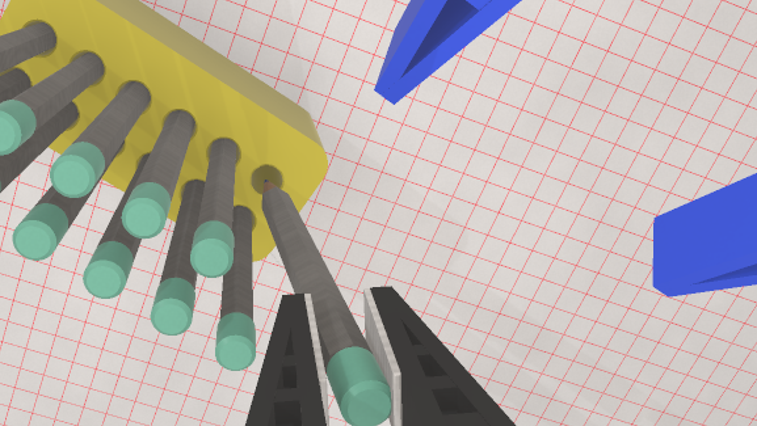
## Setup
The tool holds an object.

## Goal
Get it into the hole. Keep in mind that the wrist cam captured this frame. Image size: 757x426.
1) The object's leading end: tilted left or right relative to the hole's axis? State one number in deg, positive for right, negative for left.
-6
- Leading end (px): (265, 180)
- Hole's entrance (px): (266, 181)
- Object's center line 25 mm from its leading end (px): (276, 205)
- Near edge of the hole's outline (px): (265, 165)
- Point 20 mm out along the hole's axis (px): (268, 200)
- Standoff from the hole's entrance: 0.6 mm
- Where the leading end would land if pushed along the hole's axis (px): (265, 180)
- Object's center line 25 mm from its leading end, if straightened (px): (267, 205)
